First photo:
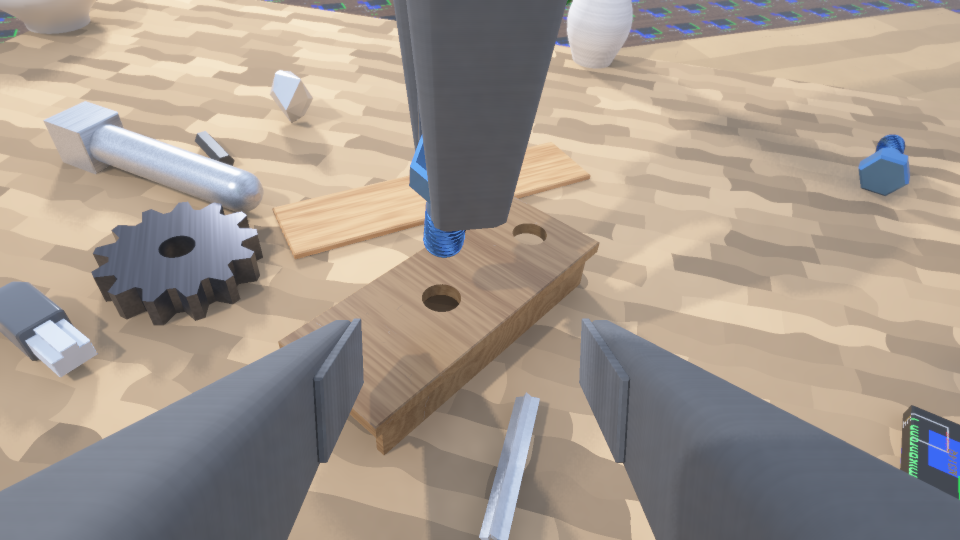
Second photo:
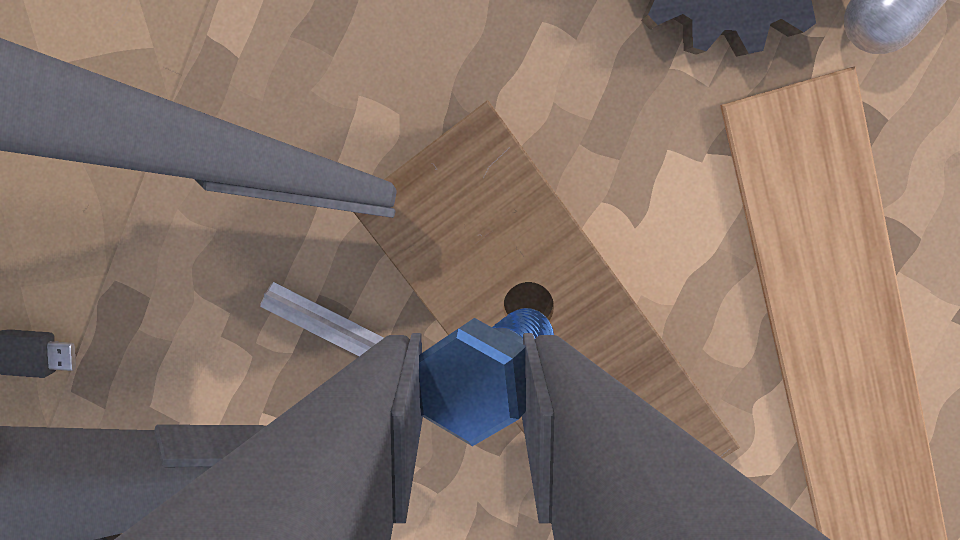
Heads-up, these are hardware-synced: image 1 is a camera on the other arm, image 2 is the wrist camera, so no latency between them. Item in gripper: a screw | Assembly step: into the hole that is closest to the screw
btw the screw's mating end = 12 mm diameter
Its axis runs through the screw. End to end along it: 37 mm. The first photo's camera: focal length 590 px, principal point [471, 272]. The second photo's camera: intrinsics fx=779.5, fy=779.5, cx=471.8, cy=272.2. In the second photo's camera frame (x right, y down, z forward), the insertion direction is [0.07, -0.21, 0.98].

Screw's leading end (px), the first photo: [443, 241]
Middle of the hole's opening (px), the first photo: [441, 297]
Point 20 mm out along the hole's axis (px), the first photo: [442, 249]
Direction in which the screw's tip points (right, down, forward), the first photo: [-0.11, 0.50, 0.86]
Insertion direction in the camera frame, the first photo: [-0.05, 0.74, 0.67]
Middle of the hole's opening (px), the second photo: [528, 306]
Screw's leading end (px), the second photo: [528, 333]
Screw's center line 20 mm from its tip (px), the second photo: [497, 360]
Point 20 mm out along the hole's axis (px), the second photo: [528, 329]
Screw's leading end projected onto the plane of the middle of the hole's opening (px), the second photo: [528, 306]
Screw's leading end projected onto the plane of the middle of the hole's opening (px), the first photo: [441, 297]
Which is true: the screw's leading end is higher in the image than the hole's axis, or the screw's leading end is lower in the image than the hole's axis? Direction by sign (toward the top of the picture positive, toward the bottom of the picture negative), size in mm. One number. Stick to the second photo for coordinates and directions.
0
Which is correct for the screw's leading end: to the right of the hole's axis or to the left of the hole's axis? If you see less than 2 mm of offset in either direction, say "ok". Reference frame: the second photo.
ok
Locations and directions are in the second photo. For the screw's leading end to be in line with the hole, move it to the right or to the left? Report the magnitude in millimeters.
0 mm
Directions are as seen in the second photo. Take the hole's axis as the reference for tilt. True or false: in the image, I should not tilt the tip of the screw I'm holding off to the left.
False
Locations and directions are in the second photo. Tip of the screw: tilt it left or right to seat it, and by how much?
Left by 18°
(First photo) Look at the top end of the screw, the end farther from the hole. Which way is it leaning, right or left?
Right
